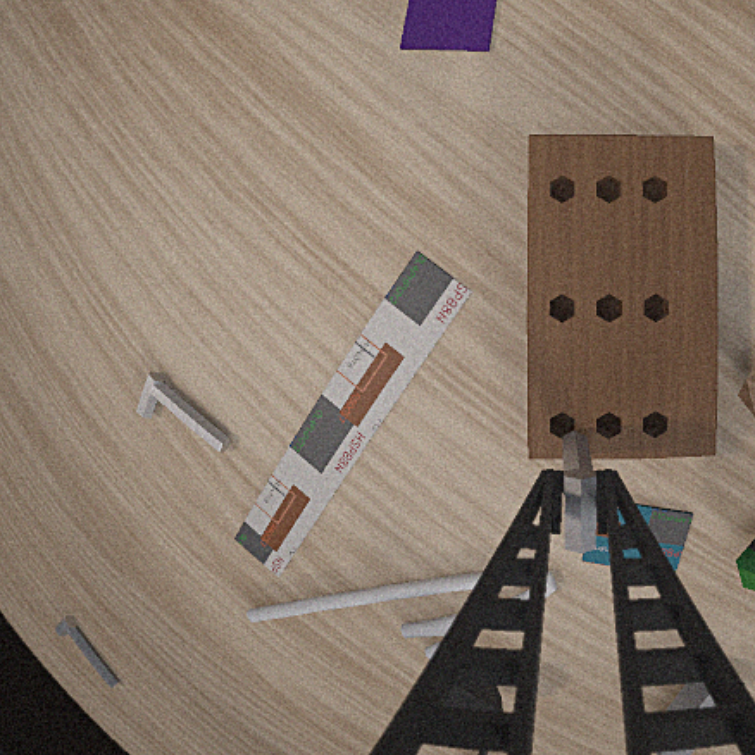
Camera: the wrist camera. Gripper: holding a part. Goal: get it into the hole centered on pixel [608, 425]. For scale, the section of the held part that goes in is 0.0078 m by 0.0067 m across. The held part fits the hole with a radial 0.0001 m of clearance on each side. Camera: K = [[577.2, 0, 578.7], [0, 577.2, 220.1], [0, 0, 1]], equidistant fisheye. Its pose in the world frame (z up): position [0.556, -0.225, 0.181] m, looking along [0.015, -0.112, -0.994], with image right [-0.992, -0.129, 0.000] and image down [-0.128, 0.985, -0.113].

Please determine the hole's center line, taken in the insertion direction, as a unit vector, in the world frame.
[0.00, 0.00, -1.00]
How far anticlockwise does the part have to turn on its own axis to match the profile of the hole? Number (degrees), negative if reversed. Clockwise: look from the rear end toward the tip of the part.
0
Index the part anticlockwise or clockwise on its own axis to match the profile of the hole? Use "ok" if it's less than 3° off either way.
ok
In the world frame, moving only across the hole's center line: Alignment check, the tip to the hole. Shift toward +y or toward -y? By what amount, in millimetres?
-y, 5.9 mm
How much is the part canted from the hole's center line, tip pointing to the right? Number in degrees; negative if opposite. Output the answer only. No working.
-2
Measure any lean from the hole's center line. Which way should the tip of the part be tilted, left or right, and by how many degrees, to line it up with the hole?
Right, 2 degrees
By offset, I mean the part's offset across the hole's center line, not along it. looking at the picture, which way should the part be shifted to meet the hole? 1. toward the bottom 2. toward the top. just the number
2
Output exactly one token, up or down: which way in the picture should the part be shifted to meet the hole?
up
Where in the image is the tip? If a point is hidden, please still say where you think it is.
(574, 442)
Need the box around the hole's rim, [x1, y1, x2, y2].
[596, 412, 621, 438]
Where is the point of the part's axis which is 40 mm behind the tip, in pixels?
(580, 491)
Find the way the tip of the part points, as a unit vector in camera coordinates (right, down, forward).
[-0.04, 0.11, 0.99]
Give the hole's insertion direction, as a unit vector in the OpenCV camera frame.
[0.00, 0.11, 0.99]
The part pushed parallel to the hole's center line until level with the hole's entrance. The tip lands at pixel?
(574, 441)
